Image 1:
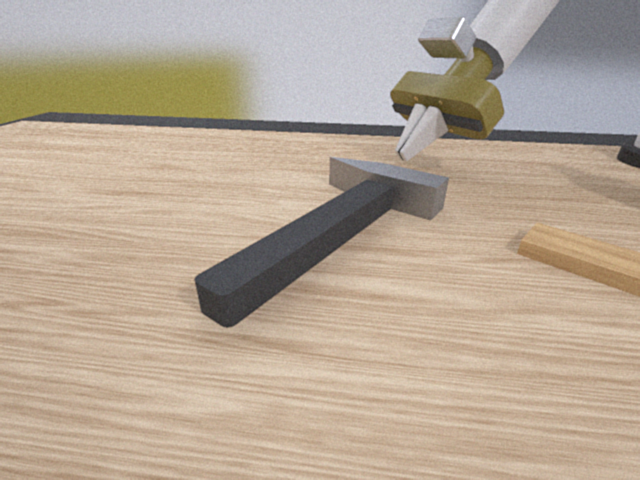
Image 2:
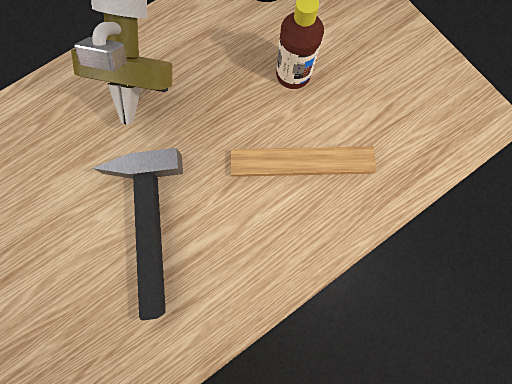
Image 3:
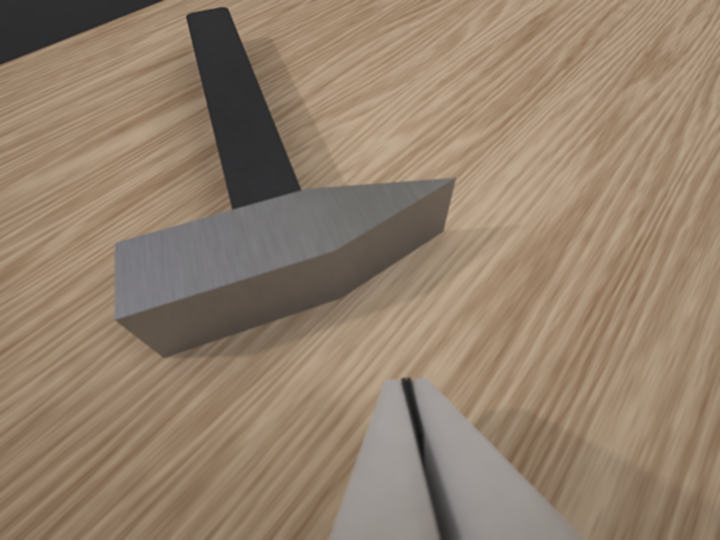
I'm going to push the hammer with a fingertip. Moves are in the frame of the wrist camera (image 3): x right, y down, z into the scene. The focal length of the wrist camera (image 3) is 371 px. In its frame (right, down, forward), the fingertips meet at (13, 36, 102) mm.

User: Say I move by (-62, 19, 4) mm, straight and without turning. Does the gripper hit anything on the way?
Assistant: No
